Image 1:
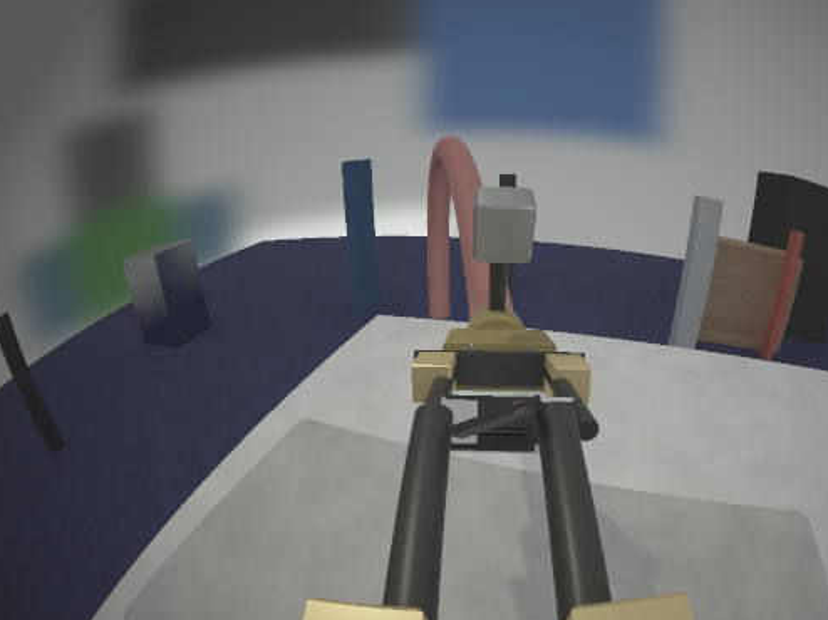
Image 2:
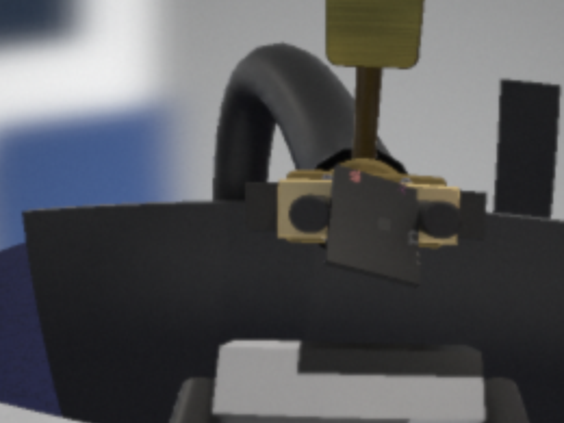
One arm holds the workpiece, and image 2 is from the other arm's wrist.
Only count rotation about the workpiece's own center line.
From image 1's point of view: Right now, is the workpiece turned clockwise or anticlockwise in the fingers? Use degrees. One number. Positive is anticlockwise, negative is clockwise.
19
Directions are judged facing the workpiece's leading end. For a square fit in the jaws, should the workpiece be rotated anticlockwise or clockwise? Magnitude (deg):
19° anticlockwise
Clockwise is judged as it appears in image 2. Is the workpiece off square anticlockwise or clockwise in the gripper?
clockwise
